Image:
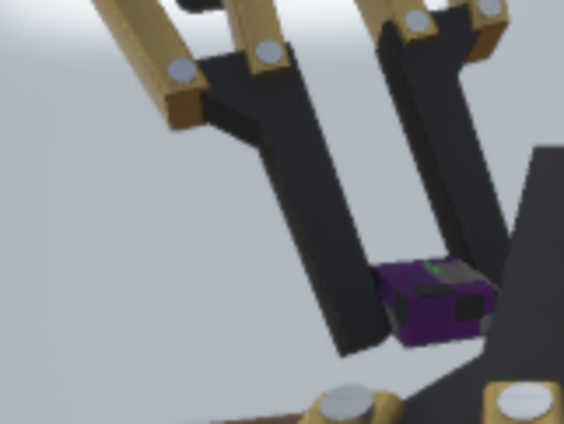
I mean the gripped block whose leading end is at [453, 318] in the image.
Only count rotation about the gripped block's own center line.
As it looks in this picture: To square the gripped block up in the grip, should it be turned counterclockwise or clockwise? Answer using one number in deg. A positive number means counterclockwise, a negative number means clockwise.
+11
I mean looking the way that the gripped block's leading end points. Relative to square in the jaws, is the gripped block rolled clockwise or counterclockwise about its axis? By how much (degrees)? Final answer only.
Counterclockwise, 11 degrees
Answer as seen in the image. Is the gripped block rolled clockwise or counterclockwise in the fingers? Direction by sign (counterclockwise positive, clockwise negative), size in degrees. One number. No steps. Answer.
-11
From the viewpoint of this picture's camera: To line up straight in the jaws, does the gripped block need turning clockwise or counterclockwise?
Counterclockwise
